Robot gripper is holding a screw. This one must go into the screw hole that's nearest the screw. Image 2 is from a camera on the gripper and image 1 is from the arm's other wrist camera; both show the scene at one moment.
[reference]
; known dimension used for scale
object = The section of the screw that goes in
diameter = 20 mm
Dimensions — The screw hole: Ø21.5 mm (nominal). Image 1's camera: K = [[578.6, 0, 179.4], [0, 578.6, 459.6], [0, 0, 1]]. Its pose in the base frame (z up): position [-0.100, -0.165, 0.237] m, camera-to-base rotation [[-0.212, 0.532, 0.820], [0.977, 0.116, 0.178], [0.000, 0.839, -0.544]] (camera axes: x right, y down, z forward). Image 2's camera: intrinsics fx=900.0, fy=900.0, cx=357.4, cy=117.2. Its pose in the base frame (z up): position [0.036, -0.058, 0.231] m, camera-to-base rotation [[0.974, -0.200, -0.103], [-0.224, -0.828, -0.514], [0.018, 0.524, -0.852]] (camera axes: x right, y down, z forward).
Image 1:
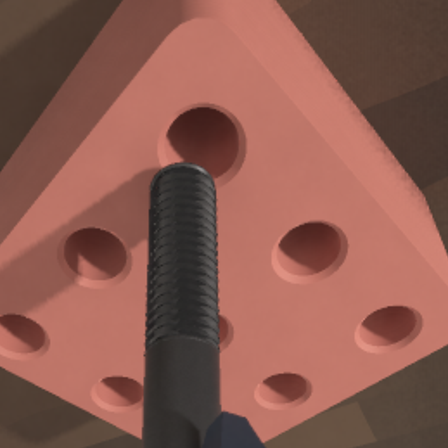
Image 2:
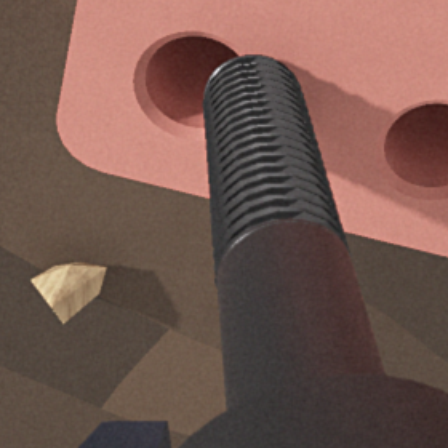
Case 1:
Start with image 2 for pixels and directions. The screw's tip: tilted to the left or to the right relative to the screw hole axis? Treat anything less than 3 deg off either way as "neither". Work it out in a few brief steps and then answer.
Tip at (252, 97)
50 mm back along its center line: (278, 240)
If it were straight, that would be at (225, 263)
The difference has a component of 46.8 px to the right
At about 6.62 px/mm, that's 46.8 / 6.62 = 7.1 mm
Its back end leans asin(7.1 / 50) = 8° that way, so its tip points to the left
=> Left
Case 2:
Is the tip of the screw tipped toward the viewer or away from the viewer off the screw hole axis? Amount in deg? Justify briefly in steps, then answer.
Tip at (252, 97)
50 mm back along its center line: (278, 240)
If it were straight, that would be at (225, 263)
The difference has a component of 28.6 px toward the viewer
At about 5.13 px/mm, that's 28.6 / 5.13 = 5.6 mm
Its back end leans asin(5.6 / 50) = 6° that way, so its tip points away from the viewer
=> 6 deg away
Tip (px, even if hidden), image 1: (183, 188)
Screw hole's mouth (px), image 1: (202, 150)
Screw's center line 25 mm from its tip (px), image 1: (182, 254)
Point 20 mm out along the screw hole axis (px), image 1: (203, 191)
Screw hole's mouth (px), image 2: (197, 88)
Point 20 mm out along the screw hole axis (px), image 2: (182, 142)
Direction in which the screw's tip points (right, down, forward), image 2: [-0.18, -0.45, 0.87]
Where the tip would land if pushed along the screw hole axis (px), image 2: (253, 90)
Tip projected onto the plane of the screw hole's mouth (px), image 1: (183, 183)
